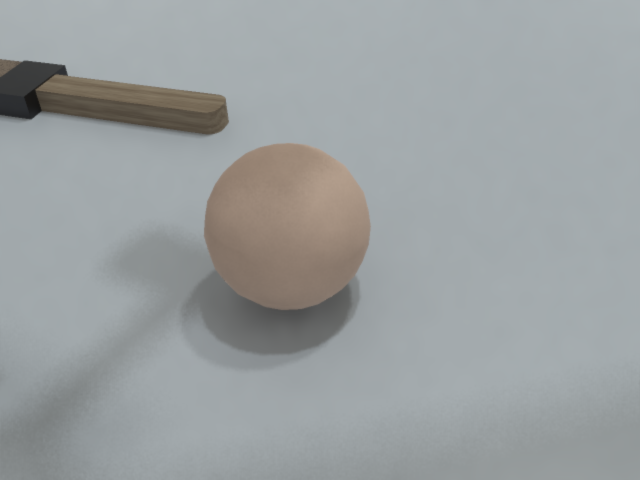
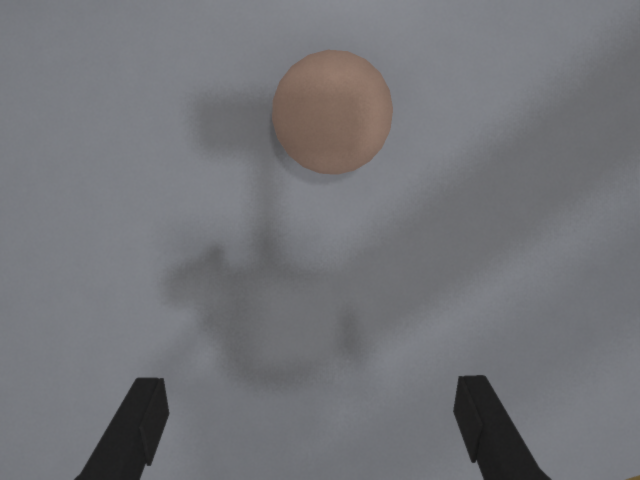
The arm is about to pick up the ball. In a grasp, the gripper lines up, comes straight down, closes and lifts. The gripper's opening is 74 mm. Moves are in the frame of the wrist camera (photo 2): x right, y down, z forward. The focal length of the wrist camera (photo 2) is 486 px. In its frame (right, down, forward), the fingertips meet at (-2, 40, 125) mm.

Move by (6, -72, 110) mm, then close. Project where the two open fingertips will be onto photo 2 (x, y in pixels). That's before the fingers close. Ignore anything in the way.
(251, 171) and (404, 171)

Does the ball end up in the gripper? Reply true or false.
false

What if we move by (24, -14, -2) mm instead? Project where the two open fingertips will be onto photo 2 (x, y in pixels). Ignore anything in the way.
(259, 343) and (551, 341)

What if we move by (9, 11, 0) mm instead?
(204, 439) and (492, 437)

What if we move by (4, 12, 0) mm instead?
(183, 443) and (472, 441)

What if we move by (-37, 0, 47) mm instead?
(103, 352) and (313, 351)

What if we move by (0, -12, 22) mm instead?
(189, 331) and (435, 330)

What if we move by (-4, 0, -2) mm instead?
(149, 398) and (443, 396)

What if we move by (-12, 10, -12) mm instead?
(100, 455) and (419, 452)
